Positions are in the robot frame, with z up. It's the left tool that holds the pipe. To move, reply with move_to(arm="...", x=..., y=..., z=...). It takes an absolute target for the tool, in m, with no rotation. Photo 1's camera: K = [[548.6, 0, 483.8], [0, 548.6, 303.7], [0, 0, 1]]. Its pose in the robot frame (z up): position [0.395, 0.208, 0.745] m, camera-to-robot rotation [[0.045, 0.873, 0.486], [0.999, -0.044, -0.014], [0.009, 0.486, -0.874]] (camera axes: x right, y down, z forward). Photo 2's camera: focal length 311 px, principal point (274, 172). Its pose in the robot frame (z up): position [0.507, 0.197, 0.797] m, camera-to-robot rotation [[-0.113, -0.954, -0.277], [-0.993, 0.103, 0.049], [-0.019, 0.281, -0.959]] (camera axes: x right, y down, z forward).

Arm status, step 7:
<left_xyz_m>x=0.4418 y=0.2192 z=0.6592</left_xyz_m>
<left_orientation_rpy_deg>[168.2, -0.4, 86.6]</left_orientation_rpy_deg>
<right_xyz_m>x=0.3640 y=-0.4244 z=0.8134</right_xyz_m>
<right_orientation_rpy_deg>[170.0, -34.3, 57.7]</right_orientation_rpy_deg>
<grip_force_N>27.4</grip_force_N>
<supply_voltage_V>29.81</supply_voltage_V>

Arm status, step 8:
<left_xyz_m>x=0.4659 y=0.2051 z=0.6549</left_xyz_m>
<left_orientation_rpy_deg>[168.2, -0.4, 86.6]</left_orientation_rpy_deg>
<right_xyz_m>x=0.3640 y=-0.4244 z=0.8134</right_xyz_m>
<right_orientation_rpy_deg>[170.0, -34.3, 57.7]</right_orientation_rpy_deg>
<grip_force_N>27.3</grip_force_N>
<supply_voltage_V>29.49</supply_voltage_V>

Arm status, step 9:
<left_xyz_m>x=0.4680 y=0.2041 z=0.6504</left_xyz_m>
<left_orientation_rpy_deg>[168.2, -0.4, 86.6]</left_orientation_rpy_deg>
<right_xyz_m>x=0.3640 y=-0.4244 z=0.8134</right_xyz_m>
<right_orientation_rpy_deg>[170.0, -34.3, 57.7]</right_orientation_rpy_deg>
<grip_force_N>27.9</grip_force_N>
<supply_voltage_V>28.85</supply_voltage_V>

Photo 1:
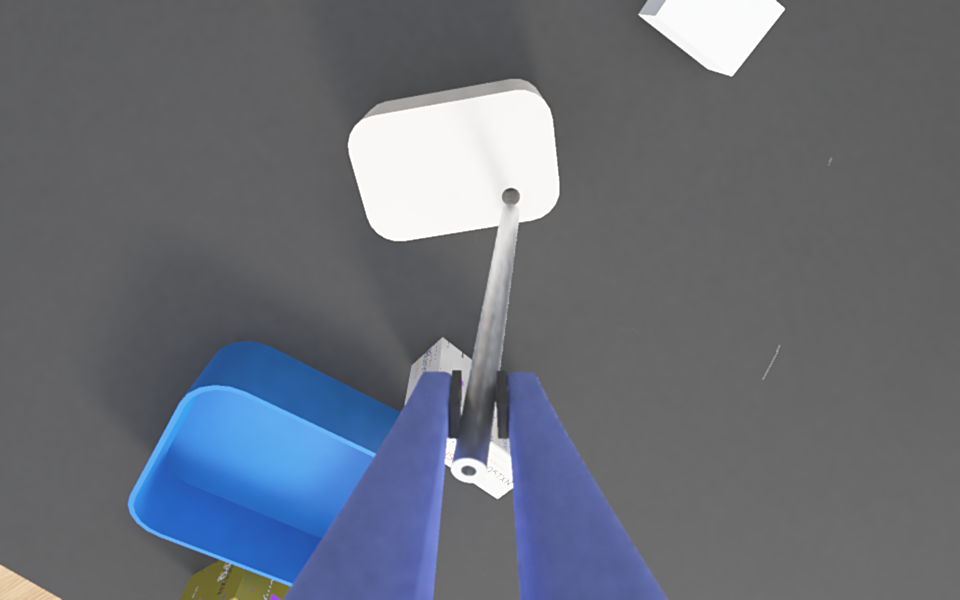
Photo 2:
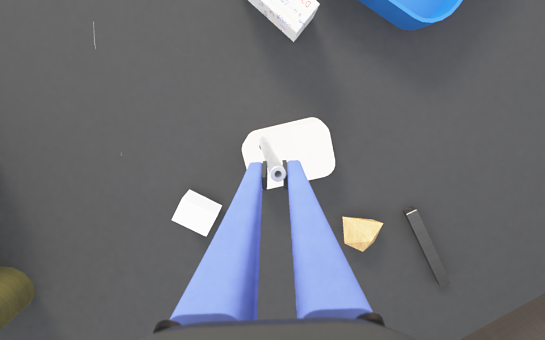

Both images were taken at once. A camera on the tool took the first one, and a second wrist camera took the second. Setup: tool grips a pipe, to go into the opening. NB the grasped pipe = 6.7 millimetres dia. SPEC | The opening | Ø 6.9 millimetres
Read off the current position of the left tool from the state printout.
x=0.4680 y=0.2041 z=0.6504
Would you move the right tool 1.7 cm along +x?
move_to(arm="right", x=0.3810, y=-0.4244, z=0.8134)
